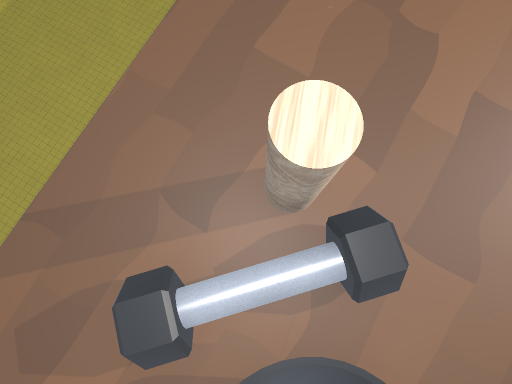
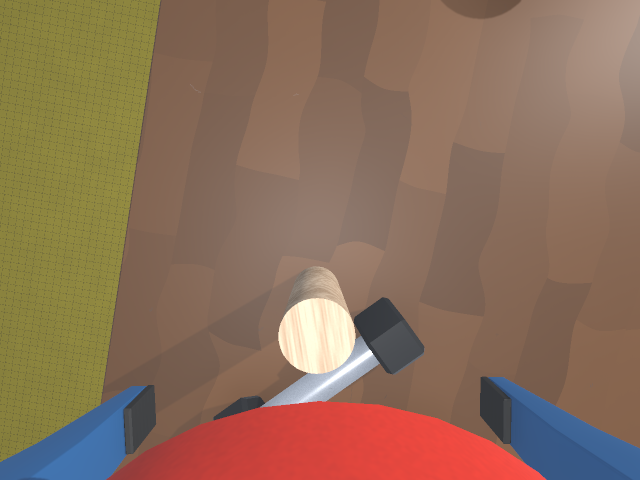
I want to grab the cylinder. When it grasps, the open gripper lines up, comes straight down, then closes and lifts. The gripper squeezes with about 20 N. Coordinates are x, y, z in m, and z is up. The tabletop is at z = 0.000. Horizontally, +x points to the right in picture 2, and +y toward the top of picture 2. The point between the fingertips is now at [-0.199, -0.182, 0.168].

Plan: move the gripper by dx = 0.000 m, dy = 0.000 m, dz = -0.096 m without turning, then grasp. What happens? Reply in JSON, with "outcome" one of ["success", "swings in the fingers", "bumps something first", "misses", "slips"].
{"outcome": "success"}

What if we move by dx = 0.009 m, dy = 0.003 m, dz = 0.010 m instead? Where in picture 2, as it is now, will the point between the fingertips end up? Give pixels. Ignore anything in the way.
[350, 409]

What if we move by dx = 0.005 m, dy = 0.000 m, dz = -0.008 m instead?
[331, 387]

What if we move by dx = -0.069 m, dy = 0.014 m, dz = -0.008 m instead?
[114, 347]

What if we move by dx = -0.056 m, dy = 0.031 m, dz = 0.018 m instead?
[102, 322]
